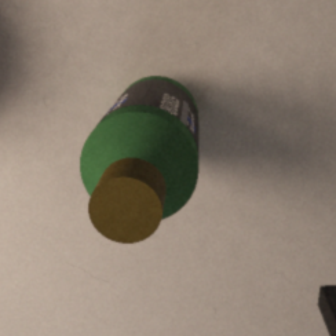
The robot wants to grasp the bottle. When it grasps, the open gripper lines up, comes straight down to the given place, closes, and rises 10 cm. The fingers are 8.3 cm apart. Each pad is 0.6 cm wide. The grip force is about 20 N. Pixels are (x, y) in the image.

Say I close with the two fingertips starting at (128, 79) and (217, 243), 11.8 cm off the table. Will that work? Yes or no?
No
